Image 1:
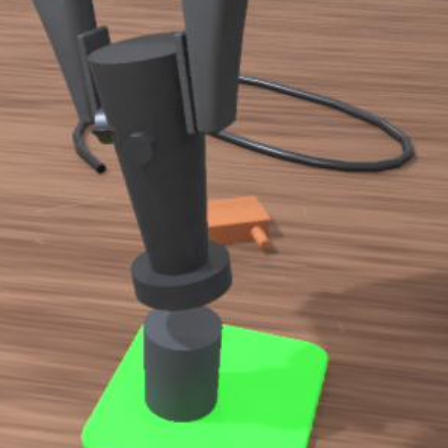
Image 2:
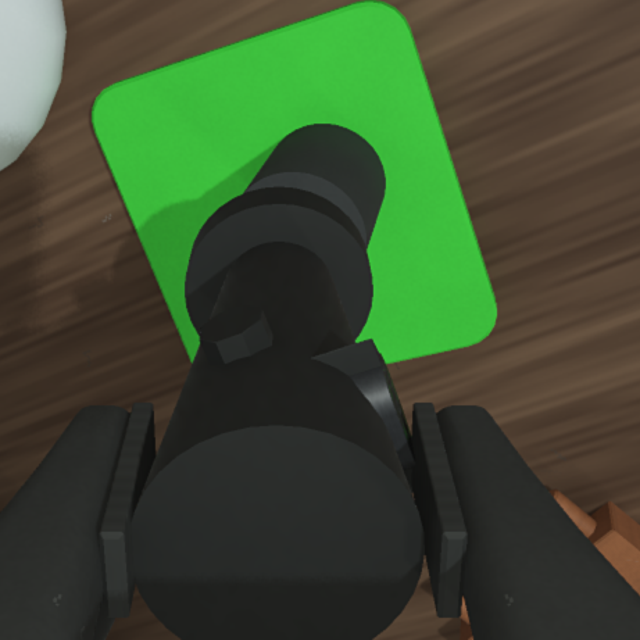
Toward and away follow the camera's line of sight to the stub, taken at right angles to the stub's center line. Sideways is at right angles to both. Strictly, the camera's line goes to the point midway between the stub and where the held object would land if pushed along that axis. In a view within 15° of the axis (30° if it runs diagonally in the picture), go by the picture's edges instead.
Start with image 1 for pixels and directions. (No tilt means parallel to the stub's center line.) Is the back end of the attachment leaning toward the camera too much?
No
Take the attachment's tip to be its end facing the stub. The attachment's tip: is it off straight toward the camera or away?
Toward, by 6.3°.
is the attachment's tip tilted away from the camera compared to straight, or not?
no
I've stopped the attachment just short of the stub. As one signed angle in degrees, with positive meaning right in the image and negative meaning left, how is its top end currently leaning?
-9.8°
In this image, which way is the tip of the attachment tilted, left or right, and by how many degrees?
Right, 9.8 degrees
